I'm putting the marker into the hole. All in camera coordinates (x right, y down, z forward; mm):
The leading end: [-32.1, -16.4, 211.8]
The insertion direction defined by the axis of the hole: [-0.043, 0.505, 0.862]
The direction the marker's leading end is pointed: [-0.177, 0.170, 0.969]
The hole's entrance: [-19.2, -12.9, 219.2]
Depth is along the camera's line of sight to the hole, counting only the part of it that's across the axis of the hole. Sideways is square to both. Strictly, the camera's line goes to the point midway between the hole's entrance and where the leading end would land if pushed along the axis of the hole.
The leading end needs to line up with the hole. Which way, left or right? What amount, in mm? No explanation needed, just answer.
Right, 13.2 mm
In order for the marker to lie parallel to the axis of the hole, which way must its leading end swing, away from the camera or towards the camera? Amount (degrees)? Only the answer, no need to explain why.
Towards, 21 deg
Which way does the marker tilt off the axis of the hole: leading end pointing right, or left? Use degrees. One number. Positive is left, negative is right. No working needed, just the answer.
5
